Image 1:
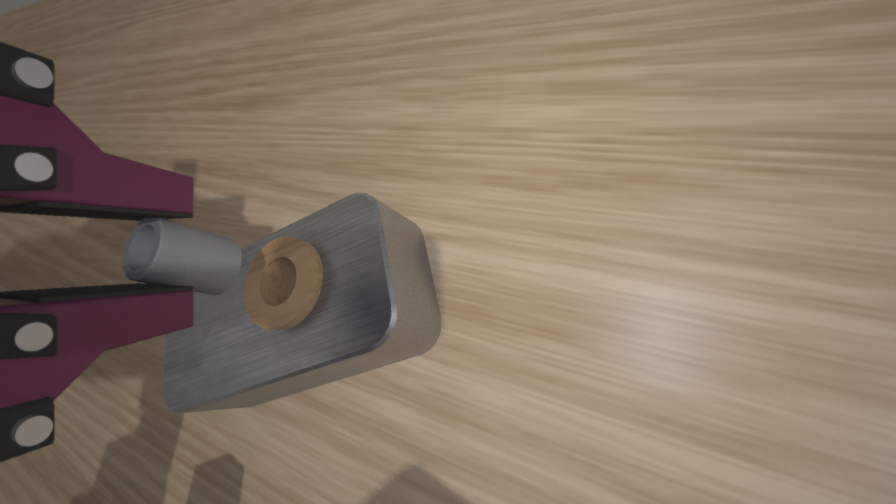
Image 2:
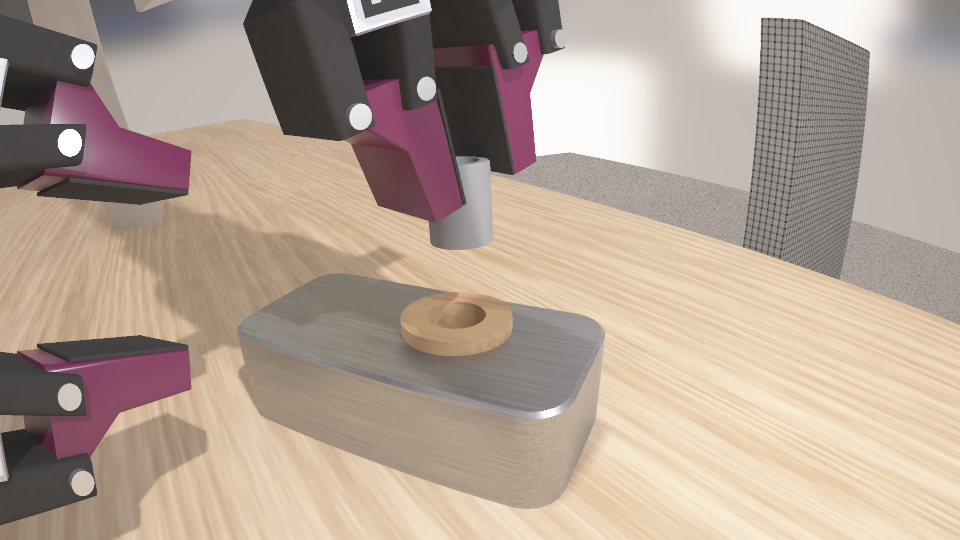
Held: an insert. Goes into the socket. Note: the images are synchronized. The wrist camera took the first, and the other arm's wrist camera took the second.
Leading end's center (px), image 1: [222, 266]
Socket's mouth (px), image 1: [277, 281]
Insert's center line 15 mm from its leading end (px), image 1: [162, 252]
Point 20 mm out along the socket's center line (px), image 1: [219, 266]
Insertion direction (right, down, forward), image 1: [0.43, 0.26, 0.87]
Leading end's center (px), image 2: [461, 240]
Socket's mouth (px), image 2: [456, 314]
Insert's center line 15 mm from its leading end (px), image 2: [458, 179]
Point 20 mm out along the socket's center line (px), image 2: [453, 242]
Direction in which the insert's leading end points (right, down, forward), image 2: [0.04, 0.94, 0.35]
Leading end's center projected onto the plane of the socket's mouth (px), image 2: [464, 318]
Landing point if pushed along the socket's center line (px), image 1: [284, 282]
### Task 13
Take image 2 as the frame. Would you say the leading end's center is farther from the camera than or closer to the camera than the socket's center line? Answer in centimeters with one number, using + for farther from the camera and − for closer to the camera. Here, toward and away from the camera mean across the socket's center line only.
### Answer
-0.25
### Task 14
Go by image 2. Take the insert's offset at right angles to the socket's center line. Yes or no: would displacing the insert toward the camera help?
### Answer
No
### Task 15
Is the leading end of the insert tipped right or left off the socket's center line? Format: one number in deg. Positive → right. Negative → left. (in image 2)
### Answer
+1
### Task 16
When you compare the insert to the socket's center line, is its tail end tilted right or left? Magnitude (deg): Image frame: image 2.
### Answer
Left, 1 degree
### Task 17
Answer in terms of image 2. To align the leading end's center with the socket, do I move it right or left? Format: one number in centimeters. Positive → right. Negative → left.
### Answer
-0.21
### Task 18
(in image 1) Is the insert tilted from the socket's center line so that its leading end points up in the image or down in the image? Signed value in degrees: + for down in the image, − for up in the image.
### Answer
0
